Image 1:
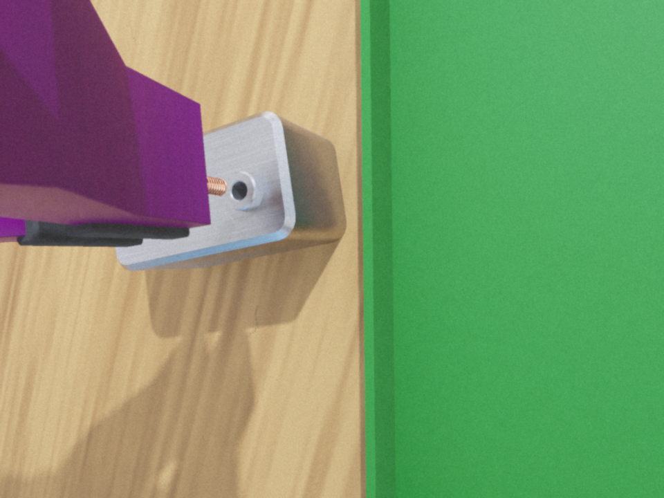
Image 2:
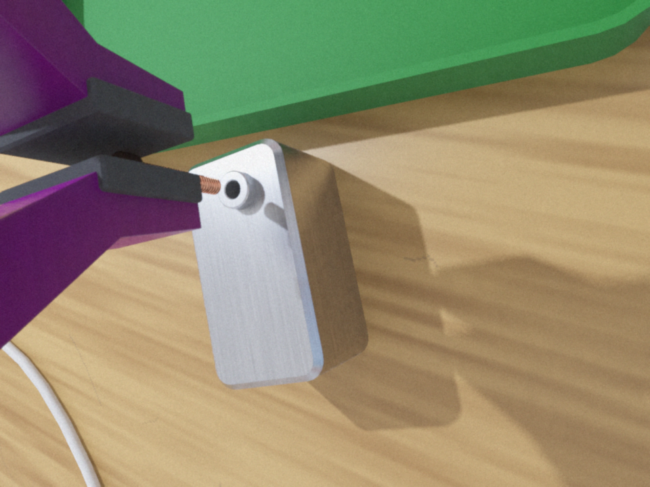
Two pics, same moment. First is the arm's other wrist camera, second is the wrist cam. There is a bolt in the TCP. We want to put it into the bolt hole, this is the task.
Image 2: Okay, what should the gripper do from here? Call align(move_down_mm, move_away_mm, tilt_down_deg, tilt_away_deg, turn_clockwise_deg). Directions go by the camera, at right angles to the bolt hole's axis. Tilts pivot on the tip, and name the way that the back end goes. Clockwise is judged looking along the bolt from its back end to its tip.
align(-0.1, 0.1, 0, 0, 0)
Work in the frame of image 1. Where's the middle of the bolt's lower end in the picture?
[220, 187]
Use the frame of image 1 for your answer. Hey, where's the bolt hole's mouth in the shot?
[238, 190]
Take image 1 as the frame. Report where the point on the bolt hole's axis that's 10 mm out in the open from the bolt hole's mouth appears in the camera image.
[210, 185]
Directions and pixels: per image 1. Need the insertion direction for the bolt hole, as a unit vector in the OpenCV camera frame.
[0.43, 0.00, 0.90]
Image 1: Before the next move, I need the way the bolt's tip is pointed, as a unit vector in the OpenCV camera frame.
[0.42, 0.00, 0.91]
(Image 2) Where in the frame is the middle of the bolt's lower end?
[214, 186]
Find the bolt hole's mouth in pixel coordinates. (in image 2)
[232, 189]
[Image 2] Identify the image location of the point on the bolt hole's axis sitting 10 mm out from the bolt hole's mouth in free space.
[204, 184]
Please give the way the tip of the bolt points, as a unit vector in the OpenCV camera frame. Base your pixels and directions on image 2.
[0.43, 0.01, 0.90]
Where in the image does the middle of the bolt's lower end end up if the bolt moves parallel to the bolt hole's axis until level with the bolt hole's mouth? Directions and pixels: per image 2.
[232, 189]
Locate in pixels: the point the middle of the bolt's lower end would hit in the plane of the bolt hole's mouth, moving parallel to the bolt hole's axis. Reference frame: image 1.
[238, 191]
